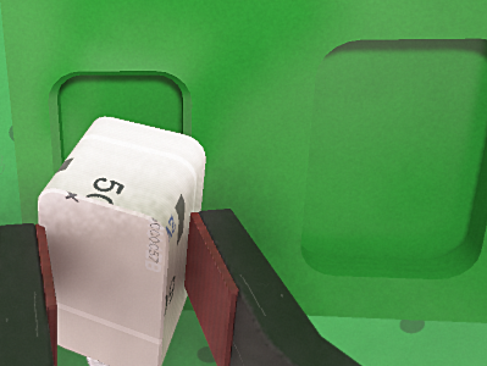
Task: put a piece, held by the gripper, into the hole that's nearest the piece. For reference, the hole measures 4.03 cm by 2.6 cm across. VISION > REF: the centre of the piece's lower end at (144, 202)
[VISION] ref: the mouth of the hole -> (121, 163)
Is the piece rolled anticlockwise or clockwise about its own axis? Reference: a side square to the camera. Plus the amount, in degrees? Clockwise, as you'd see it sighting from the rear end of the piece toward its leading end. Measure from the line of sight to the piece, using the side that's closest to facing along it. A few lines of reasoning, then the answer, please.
Across its leading end, its midline runs from (92, 187) to (198, 217)
Square to the camera, that would run from (95, 174) to (194, 230)
So it's rolled about 19° anticlockwise
=> anticlockwise, 19°
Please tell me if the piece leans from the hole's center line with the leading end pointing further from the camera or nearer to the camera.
nearer
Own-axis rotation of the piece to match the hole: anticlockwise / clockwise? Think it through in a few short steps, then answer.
Across its leading end, its midline runs from (92, 187) to (198, 217)
Matched to the hole, that would run from (93, 190) to (198, 214)
So it's rolled about 4° clockwise
=> anticlockwise
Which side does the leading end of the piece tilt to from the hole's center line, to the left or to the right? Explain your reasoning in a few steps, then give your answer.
Leading end at (144, 202)
20 mm back along its center line: (108, 270)
If it were straight, that would be at (143, 272)
The difference has a component of 35.6 px to the left
At about 5.65 px/mm, that's 35.6 / 5.65 = 6.3 mm
Its rear end leans asin(6.3 / 20) = 18° that way, so its leading end points to the right
=> right
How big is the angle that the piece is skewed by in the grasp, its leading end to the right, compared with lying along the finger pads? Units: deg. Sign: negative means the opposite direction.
32
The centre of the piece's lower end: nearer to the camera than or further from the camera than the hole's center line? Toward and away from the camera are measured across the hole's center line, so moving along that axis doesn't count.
further
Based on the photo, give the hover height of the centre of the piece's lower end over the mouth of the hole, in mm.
7.4 mm
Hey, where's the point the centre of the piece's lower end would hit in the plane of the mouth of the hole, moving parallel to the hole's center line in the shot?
(144, 180)
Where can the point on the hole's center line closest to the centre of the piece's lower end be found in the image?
(119, 184)
